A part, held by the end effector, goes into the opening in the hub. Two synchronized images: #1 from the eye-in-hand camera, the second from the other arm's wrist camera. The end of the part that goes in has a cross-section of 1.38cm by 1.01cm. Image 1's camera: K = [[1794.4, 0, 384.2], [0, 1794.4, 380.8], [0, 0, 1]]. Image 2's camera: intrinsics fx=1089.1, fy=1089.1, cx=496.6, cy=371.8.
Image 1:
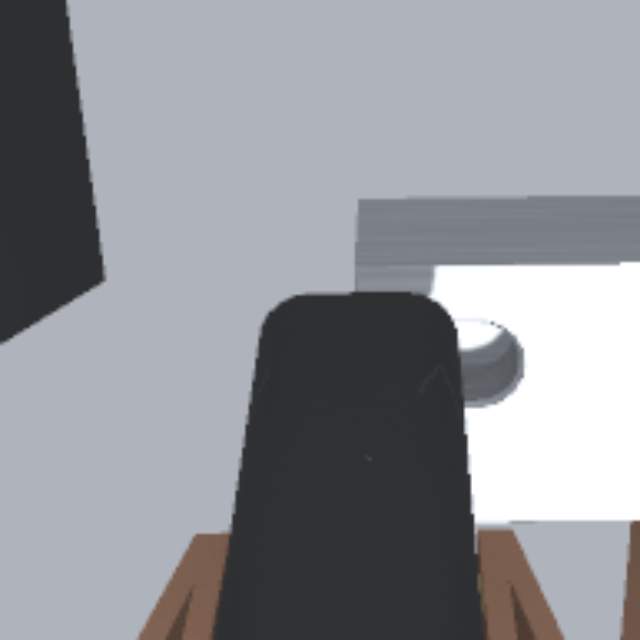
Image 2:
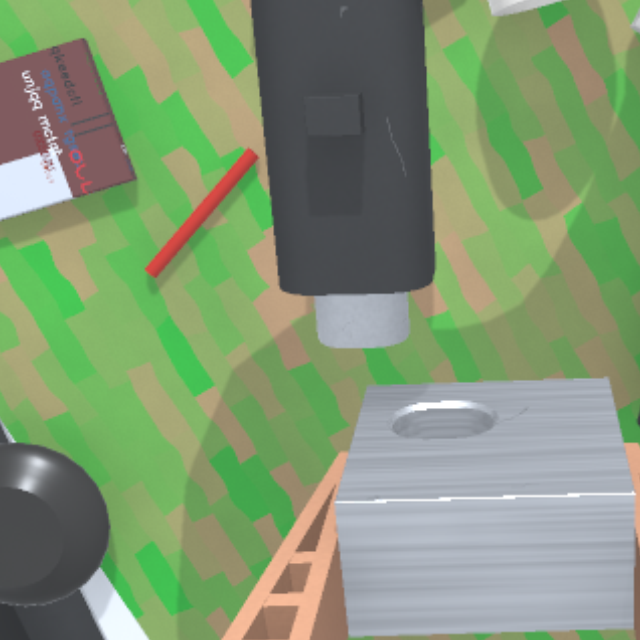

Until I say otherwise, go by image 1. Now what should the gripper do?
Swing the part's back end 2° away from the camera, pivoting on its leading end. Move the part 11.8 mm right and 9.2 mm away from the camera. Then push it straight in.
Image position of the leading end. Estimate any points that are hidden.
(360, 336)
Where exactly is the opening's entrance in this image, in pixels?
(459, 364)
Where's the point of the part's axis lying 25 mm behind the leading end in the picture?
(357, 438)
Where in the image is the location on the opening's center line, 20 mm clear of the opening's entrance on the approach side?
(464, 448)
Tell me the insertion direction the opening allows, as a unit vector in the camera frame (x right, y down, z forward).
[0.01, -0.49, 0.87]
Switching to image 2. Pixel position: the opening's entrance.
(442, 419)
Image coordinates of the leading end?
(364, 337)
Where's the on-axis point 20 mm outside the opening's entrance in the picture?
(434, 289)
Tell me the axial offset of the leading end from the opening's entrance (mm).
9.7
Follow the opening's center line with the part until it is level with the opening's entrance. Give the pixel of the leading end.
(369, 396)
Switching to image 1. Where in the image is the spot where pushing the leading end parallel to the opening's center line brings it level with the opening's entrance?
(362, 299)
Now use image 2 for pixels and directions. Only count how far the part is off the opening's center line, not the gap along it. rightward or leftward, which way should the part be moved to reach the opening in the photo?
rightward
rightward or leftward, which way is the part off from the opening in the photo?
leftward
